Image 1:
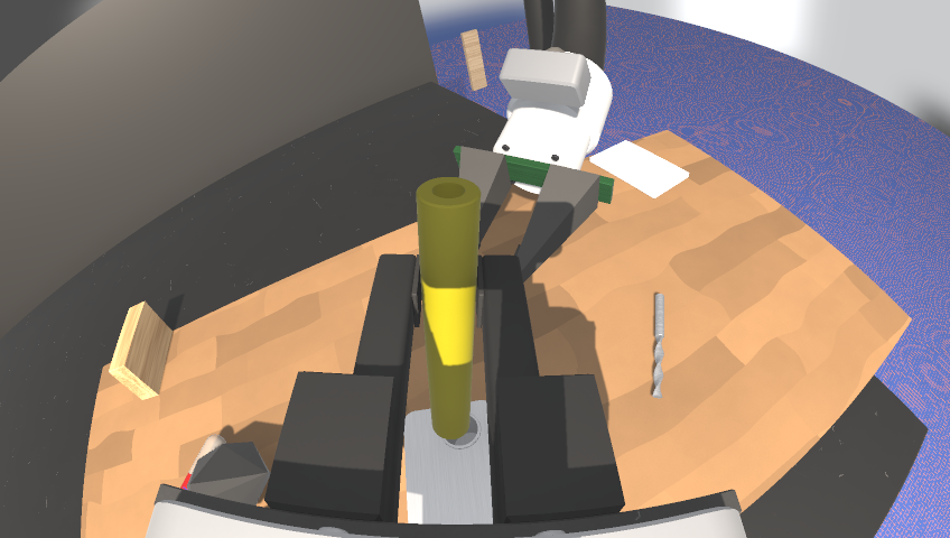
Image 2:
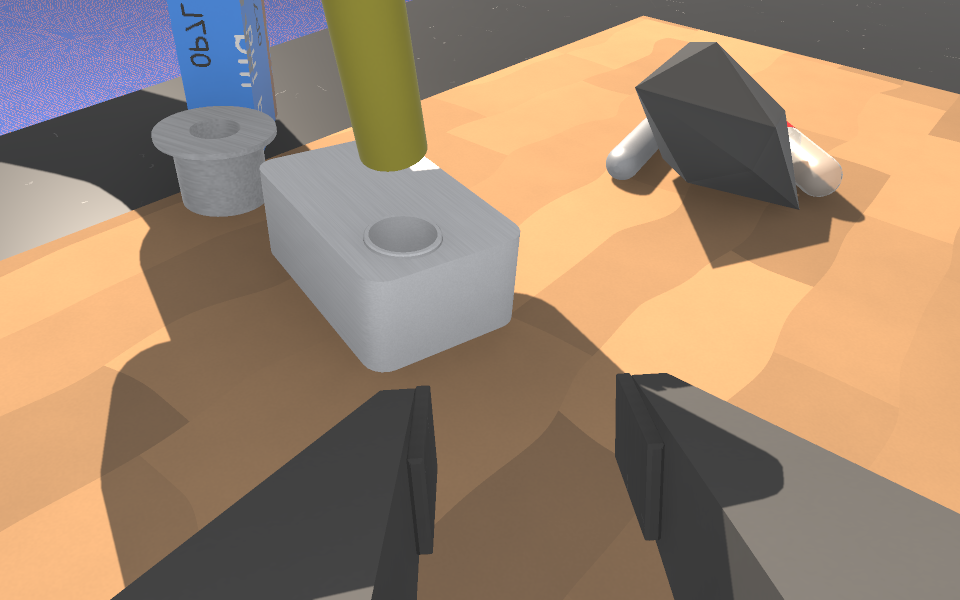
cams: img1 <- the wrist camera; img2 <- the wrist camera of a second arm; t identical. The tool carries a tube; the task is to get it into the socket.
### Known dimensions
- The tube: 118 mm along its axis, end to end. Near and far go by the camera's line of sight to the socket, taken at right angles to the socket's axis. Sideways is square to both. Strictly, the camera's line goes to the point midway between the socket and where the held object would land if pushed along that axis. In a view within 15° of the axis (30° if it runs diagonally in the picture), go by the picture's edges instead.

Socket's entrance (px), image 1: [460, 429]
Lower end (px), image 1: [450, 423]
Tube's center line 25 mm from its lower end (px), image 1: [450, 393]
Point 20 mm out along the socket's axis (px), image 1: [451, 413]
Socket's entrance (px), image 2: [403, 233]
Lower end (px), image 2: [393, 150]
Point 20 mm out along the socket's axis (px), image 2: [402, 164]
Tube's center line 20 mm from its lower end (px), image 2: [379, 78]
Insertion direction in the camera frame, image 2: [-0.06, 0.80, 0.60]
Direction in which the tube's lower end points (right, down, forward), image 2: [0.07, 0.67, 0.74]
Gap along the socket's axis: 21.3 mm
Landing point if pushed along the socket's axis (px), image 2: [394, 223]
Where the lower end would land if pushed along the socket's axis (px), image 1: [460, 439]

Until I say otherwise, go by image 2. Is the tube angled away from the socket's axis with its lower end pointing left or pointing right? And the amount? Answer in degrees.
8° right

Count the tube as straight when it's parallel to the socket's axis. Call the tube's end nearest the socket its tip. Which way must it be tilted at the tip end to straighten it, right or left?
left

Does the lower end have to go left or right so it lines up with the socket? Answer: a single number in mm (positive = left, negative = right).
-2.2

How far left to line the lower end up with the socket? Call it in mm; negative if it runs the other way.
-2.2

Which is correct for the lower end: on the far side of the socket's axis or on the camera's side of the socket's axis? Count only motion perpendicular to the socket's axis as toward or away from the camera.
Far side

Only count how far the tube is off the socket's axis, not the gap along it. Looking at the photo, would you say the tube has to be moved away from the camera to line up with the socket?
No

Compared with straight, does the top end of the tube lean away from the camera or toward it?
toward
